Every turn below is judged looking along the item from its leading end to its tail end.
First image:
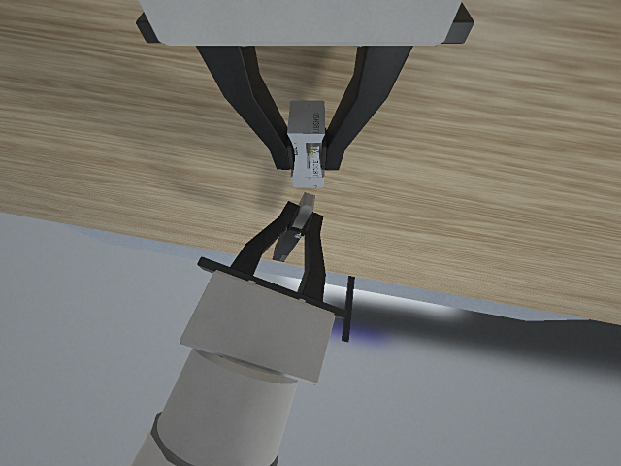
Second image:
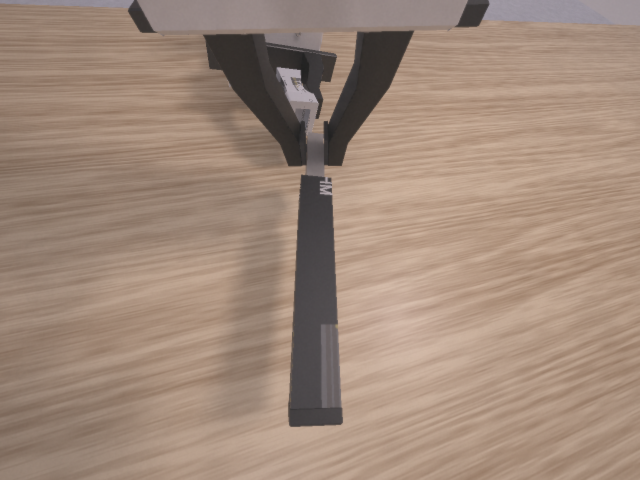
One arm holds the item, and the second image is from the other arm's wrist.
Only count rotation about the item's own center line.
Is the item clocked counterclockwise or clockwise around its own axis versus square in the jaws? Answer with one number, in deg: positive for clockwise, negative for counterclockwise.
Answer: 0
